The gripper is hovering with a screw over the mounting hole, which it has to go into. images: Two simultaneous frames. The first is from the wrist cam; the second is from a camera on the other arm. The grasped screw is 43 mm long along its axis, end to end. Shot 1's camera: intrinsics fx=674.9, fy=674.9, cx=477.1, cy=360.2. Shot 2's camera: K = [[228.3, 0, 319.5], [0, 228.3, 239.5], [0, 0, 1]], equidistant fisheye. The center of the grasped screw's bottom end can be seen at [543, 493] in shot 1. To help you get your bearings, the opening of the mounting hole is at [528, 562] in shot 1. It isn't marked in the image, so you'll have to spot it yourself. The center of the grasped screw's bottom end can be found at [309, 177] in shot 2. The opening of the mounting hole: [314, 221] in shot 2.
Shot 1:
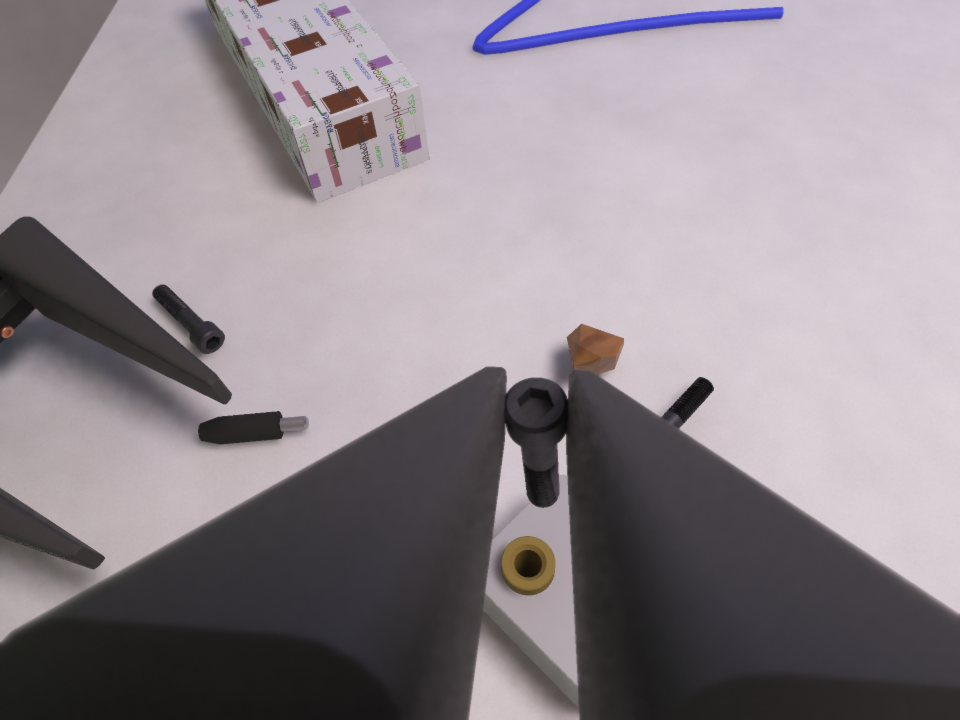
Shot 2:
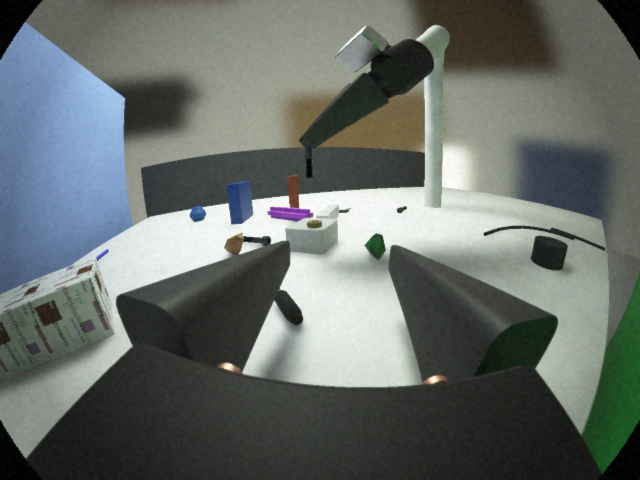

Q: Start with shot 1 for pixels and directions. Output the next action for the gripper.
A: Swing the screw's top 3° to the right, pivoting on its bottom. Shift the screw 3.0 mm to the left and 1.8 mm nearer to the camera. Then push it straight in.
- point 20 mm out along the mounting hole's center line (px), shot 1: [528, 539]
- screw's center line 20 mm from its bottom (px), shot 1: [540, 456]
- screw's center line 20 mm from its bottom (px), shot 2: [308, 159]
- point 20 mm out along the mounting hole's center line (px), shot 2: [313, 203]
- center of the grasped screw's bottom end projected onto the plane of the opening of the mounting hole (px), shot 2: [312, 221]
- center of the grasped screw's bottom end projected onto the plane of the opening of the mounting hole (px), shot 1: [538, 556]
